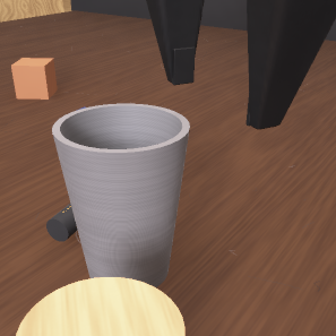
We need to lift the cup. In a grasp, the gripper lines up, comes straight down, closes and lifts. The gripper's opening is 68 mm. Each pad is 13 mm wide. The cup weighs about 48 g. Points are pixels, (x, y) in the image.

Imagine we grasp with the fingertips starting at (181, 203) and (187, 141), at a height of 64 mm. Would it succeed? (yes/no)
no
